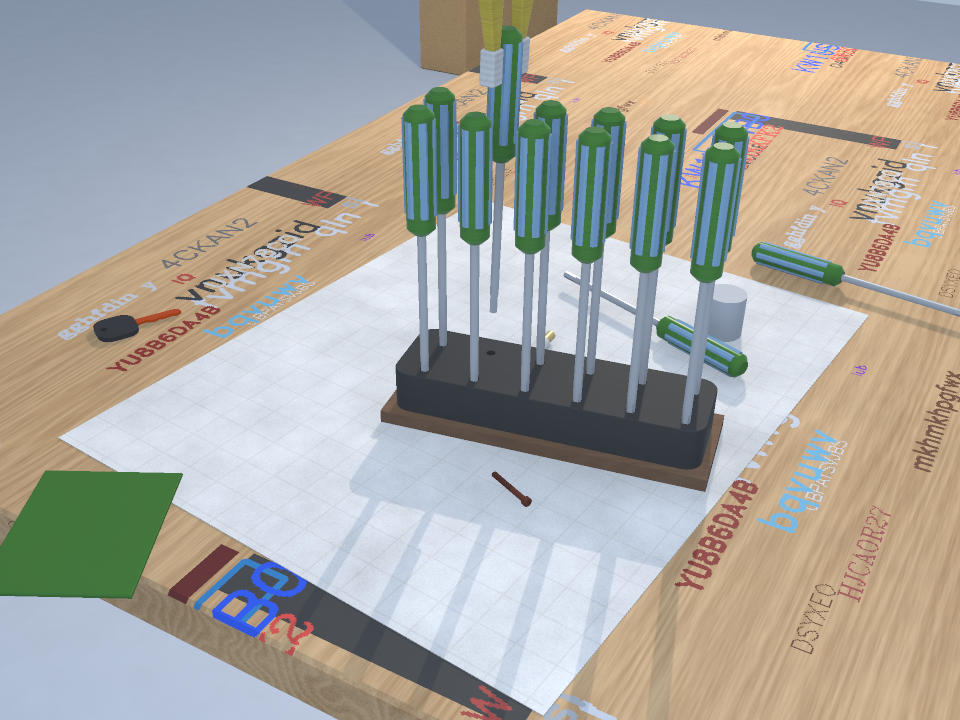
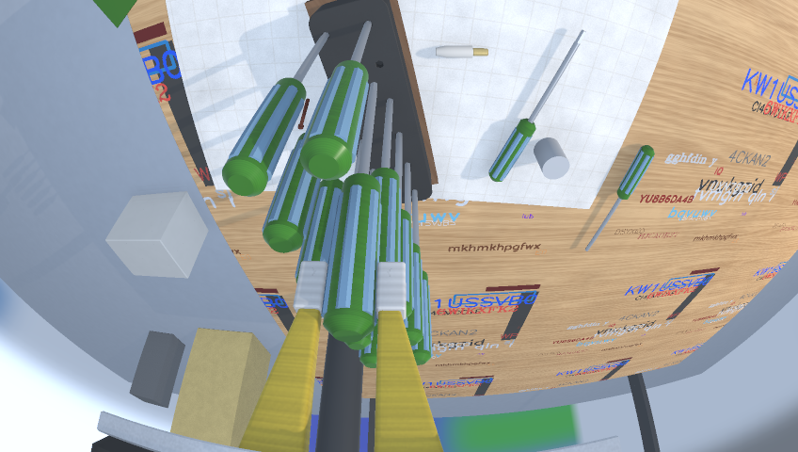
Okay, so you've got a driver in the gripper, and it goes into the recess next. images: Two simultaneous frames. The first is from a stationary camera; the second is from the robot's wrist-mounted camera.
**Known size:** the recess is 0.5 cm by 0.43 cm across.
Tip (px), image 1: (493, 311)
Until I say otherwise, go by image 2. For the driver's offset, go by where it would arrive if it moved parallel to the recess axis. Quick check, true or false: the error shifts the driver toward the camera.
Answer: False
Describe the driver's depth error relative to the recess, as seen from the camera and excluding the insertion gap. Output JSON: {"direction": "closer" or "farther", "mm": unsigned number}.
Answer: {"direction": "farther", "mm": 2.3}
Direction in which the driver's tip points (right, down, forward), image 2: [0.00, -0.75, 0.66]
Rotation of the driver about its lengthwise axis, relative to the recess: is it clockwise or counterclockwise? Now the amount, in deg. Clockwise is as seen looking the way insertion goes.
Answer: Hard to tell from this view: somewhere between 43° clockwise and 9° clockwise. I'd look again from closer, or from another side.
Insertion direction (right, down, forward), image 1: [-0.01, 0.84, 0.54]
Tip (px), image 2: (374, 84)
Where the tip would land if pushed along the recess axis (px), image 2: (377, 67)
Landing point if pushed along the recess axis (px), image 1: (492, 355)
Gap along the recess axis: 26.4 mm
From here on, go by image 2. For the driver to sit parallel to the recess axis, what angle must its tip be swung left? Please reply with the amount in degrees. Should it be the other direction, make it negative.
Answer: -1
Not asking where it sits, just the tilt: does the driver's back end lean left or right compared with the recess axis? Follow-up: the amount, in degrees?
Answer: 1° right
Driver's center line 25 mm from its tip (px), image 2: (371, 106)
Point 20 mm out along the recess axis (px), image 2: (377, 77)
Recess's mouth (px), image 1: (490, 352)
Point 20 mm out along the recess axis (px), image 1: (491, 319)
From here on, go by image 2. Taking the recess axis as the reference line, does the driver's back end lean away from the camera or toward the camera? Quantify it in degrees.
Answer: 1° away
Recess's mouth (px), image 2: (379, 64)
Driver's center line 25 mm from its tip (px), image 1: (495, 267)
